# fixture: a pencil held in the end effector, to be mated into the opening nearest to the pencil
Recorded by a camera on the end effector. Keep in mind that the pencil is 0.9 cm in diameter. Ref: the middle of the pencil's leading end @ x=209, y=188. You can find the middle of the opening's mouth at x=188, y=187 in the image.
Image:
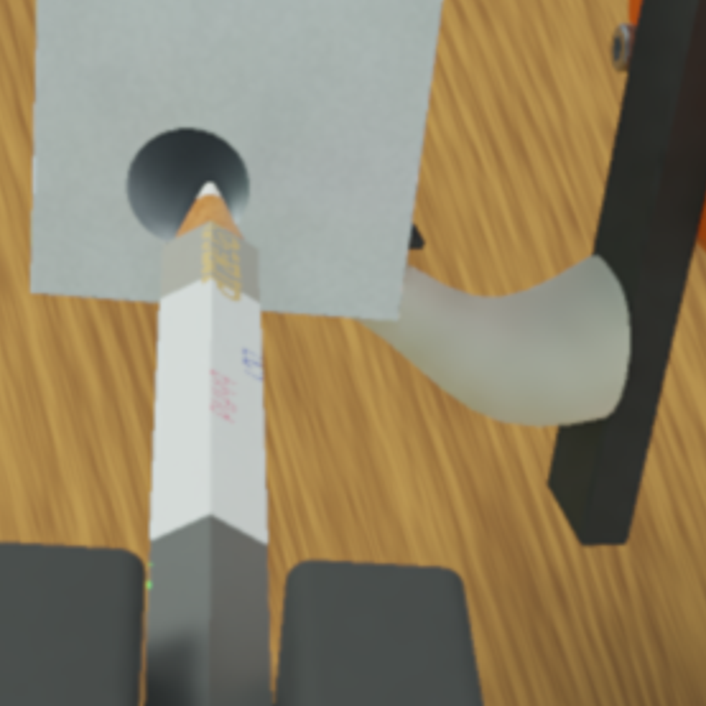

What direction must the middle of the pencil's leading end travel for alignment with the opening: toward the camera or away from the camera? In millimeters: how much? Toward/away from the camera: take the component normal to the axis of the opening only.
away, 0.9 mm

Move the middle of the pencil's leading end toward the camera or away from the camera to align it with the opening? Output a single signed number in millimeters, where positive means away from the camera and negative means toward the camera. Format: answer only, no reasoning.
0.9

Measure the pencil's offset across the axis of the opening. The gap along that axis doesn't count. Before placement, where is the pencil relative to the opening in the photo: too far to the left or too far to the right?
It's too far to the right.

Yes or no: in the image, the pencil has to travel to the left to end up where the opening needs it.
Yes
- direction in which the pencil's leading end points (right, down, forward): [-0.02, -0.65, 0.76]
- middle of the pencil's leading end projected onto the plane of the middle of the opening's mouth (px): x=210, y=178
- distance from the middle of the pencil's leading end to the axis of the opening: 2.1 mm
